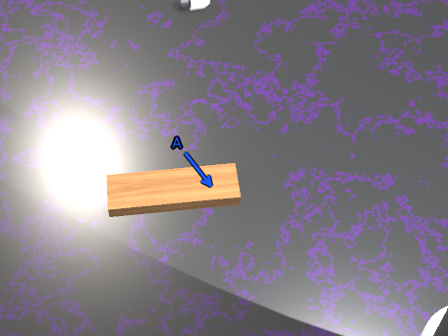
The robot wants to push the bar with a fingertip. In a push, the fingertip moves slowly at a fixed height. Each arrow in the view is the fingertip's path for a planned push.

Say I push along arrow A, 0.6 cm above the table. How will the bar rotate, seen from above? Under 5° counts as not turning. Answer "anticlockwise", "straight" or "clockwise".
clockwise
